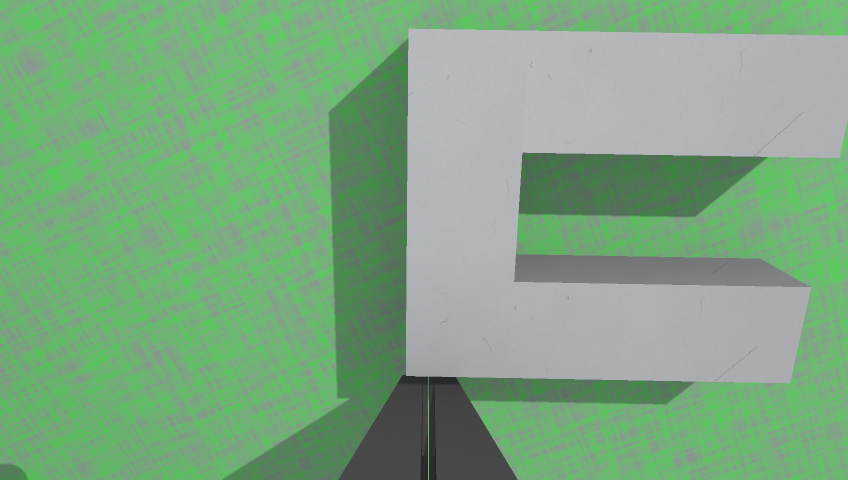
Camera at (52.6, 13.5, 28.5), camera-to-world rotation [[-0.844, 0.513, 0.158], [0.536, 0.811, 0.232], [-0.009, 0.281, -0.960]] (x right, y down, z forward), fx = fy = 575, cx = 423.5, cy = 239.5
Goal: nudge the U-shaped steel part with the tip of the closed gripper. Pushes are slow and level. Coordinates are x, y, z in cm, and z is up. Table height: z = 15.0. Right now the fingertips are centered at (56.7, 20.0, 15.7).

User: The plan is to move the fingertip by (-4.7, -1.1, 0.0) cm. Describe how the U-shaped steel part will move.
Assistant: It slides along with almost no turn.
